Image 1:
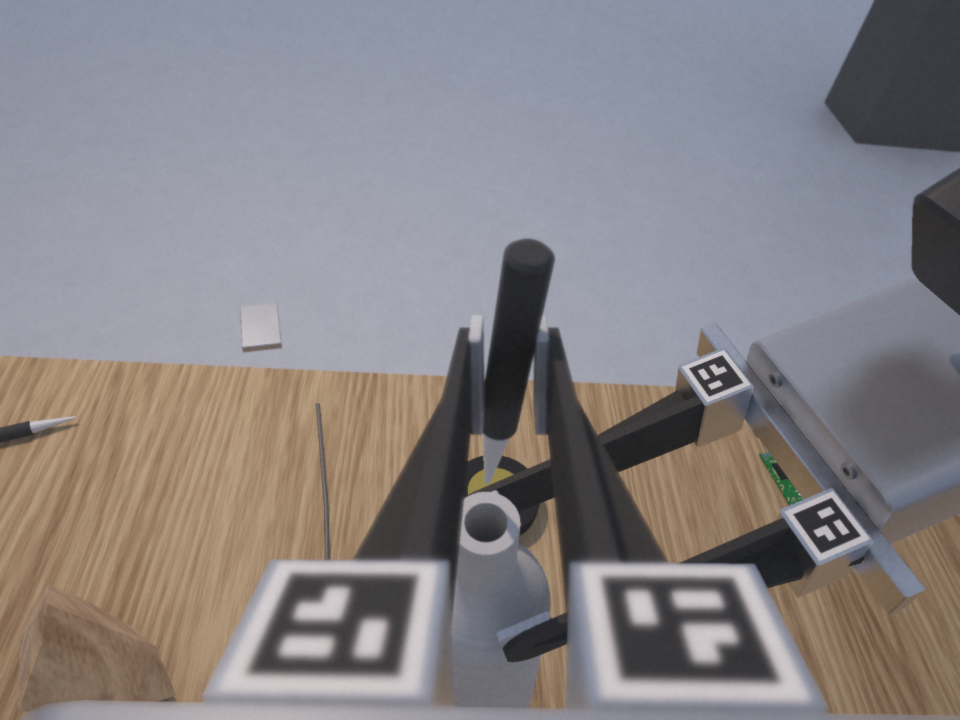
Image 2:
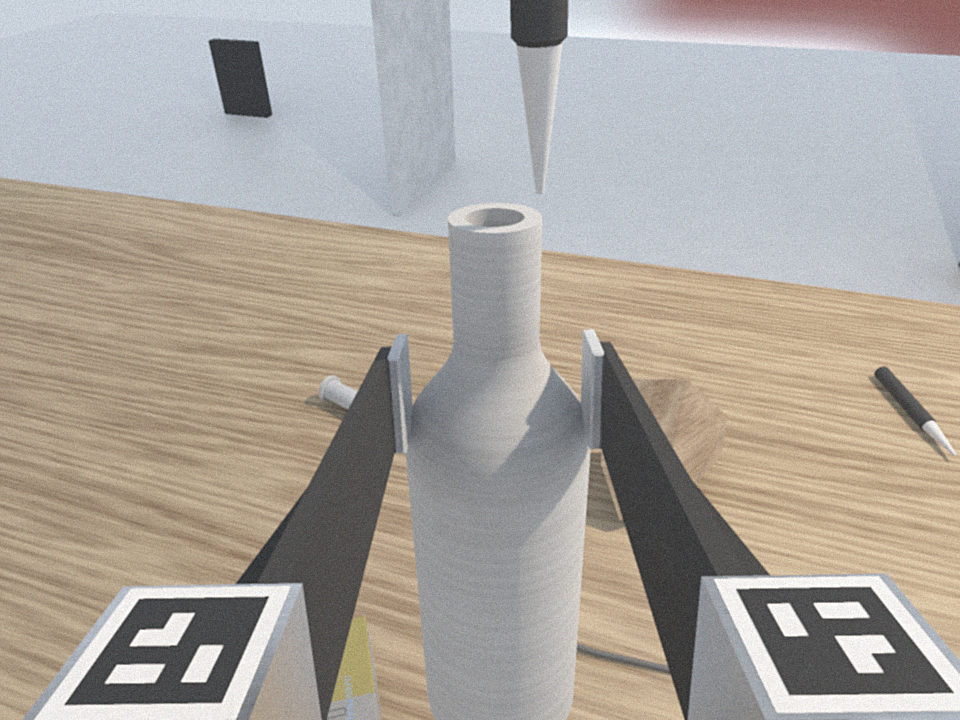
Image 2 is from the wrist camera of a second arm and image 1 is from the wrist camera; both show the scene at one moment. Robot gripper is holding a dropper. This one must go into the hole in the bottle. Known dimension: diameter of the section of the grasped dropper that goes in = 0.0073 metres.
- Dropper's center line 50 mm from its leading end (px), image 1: [511, 354]
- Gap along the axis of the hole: 5.4 mm
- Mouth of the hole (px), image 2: [494, 217]
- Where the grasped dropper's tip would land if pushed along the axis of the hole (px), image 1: [487, 492]
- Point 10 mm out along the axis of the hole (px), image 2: [494, 162]
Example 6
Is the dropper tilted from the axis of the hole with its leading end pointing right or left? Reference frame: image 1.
Left
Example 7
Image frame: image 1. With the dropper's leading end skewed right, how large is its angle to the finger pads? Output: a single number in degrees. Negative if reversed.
-7
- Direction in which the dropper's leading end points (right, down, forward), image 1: [-0.09, 0.65, 0.76]
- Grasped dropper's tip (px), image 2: [539, 192]
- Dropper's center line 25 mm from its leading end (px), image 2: [539, 40]
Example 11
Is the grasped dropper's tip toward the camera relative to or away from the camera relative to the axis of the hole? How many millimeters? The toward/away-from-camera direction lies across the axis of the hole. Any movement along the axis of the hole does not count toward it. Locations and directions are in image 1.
Away, 8.7 mm
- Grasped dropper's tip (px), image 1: [487, 481]
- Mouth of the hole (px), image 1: [485, 522]
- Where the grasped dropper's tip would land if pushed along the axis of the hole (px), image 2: [539, 222]
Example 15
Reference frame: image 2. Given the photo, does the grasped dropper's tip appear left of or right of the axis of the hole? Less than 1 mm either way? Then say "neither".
Right
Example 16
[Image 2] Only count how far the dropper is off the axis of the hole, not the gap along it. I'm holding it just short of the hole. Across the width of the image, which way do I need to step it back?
To the left.
